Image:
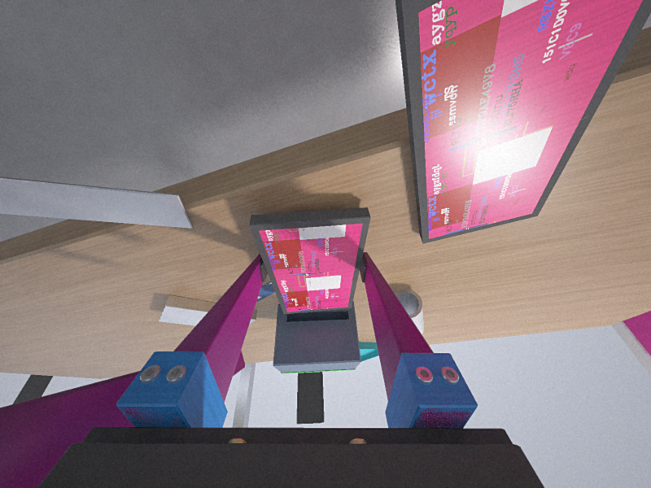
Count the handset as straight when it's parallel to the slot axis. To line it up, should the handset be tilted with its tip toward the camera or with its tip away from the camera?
Tilt it 3° with its tip away from the camera.
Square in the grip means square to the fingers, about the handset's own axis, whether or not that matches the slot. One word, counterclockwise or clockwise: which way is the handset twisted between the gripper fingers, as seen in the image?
counterclockwise
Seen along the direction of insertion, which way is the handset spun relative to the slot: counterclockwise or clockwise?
It's spun counterclockwise.
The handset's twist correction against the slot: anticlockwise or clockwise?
The twist correction is clockwise.
